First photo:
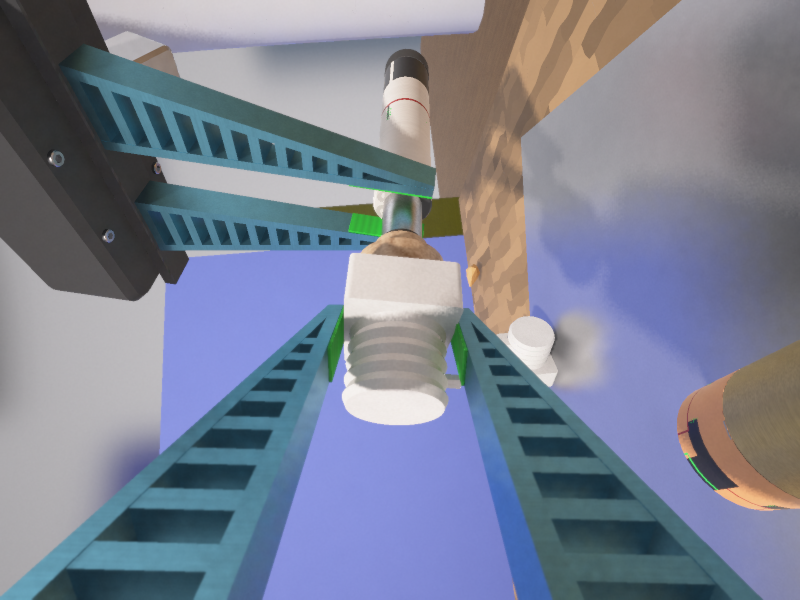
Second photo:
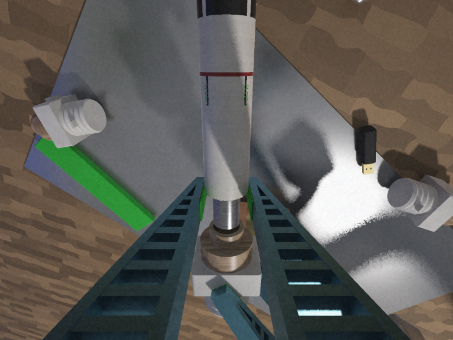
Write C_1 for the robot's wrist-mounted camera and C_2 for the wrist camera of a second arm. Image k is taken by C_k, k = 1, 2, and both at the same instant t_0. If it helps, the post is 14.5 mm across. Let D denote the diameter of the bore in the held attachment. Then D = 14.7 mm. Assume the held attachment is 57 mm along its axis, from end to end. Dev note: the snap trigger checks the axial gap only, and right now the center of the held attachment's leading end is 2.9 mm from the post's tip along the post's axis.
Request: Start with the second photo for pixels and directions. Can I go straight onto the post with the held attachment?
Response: Yes. It's lined up and straight, so slide it straight on.
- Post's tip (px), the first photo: (401, 243)
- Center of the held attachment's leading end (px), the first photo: (401, 249)
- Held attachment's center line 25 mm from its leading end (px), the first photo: (398, 309)
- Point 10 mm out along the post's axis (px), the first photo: (400, 265)
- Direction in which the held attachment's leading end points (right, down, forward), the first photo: [0.03, -0.82, 0.58]
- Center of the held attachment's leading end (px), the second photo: (226, 225)
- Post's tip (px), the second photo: (226, 220)
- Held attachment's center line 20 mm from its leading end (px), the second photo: (226, 253)
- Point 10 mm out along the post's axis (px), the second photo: (226, 235)
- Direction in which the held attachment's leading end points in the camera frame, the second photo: [0.00, -0.92, -0.40]
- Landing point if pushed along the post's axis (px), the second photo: (226, 221)
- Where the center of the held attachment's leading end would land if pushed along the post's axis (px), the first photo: (401, 243)
